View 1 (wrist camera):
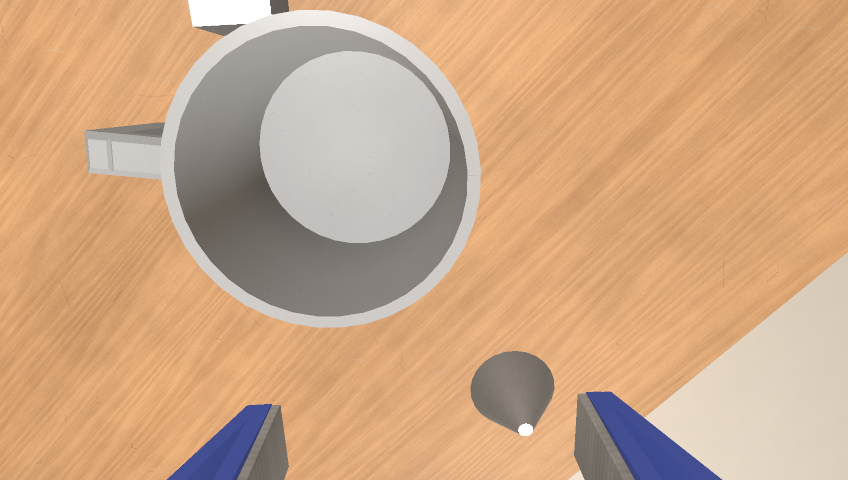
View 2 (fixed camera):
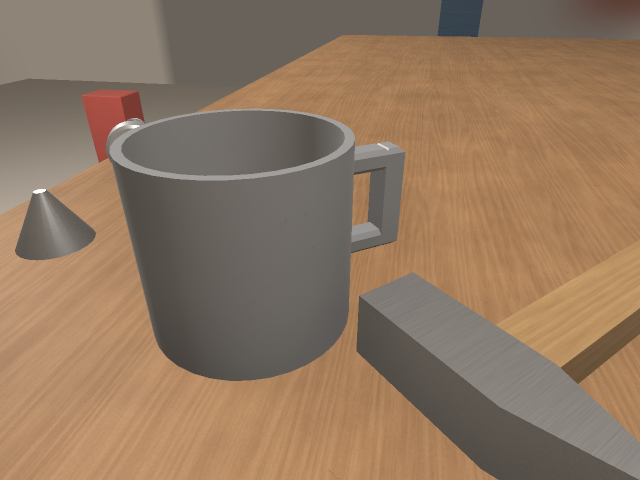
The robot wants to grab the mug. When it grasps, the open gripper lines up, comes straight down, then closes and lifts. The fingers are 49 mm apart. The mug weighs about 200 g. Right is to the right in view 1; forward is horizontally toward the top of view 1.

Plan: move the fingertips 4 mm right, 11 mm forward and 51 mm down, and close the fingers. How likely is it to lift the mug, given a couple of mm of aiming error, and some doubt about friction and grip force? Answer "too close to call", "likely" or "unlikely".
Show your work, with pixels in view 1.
Open fingertips: [346, 269] and [533, 262]
Their height above the table: 83 mm
Way in: clear.
Between the pads: nothing. They close 6 mm short of it.
Answer: unlikely

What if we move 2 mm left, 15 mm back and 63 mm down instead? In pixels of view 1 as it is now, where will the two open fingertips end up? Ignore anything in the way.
[338, 338] and [501, 331]

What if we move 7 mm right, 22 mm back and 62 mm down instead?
[368, 361] and [531, 355]

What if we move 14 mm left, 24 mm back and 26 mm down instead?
[262, 451] and [473, 443]

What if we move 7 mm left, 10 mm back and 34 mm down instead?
[296, 375] and [499, 367]
